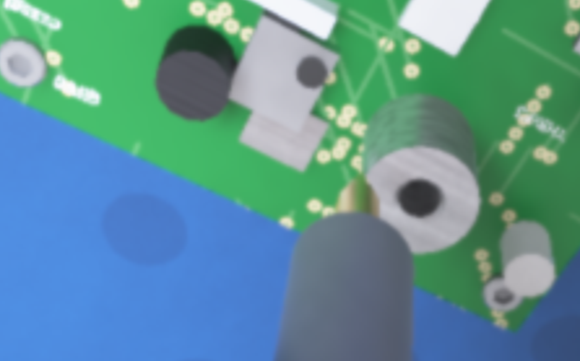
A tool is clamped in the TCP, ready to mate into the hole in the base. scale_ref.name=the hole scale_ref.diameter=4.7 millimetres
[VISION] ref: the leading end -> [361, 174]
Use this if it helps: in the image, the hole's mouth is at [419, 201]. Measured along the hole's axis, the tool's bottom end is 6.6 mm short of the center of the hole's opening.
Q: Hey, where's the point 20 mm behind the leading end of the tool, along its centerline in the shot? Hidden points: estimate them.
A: [351, 277]

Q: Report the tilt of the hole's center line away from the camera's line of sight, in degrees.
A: 31

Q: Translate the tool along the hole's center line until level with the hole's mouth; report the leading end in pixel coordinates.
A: [363, 142]

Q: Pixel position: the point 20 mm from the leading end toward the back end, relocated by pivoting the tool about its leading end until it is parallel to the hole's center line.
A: [355, 287]

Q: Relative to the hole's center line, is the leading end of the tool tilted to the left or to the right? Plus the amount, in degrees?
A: 1° right

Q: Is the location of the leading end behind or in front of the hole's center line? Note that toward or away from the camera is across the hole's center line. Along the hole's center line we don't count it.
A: in front

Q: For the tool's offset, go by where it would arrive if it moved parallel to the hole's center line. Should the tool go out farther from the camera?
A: Yes

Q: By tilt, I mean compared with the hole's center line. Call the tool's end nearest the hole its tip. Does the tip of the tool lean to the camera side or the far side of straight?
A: It leans to the far side, by 3°.

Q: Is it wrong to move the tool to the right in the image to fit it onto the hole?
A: No

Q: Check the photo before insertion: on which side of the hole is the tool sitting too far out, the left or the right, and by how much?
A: The left, 6 mm
